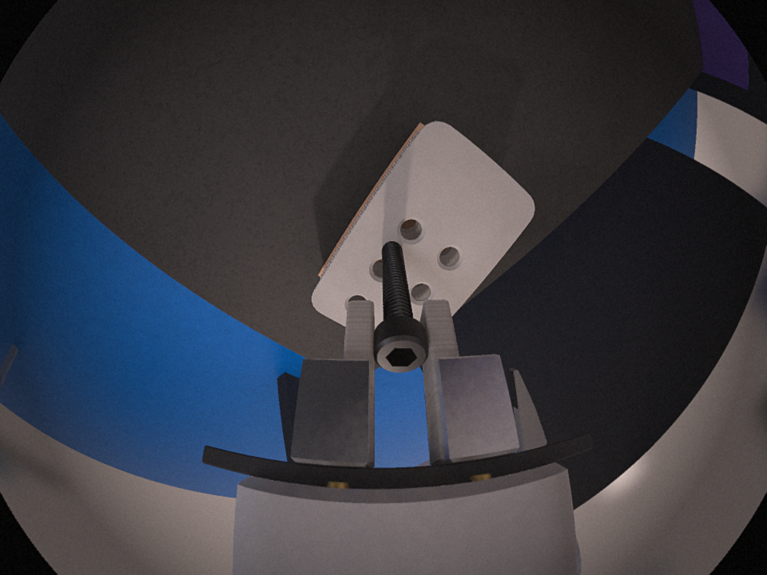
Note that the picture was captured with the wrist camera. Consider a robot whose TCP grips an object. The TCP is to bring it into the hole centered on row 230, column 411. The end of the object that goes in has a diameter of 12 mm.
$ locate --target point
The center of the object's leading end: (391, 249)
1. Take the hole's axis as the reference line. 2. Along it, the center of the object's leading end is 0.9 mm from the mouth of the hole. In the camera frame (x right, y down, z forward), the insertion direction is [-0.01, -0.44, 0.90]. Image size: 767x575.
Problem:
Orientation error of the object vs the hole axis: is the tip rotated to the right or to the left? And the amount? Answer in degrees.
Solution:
2° right
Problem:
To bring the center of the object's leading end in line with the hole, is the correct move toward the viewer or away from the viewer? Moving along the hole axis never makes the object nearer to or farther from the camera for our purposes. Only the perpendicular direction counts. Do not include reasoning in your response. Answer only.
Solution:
toward
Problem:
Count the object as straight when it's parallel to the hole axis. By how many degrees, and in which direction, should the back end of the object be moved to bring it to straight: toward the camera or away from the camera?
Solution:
7°, toward the camera
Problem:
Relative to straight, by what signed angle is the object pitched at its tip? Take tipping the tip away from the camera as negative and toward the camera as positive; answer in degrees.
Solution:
+7°
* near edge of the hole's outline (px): (408, 220)
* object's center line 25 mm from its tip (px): (394, 272)
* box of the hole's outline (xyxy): [400, 220, 422, 241]
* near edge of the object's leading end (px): (389, 241)
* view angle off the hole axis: 16°
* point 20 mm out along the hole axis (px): (415, 240)
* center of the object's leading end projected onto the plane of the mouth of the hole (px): (391, 249)
